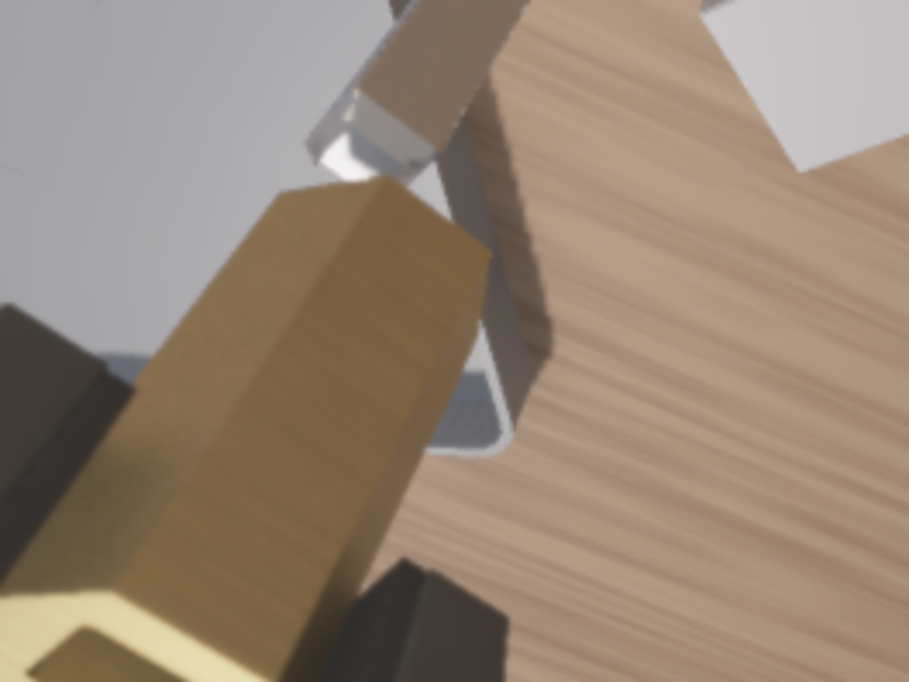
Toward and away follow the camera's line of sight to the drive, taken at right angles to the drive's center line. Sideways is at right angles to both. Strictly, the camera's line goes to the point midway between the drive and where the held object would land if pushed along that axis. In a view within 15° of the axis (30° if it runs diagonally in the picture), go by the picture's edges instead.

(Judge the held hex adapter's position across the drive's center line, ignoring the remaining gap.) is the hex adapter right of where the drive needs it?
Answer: yes
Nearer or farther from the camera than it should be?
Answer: farther
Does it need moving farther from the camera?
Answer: No.
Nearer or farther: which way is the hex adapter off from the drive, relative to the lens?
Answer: Farther
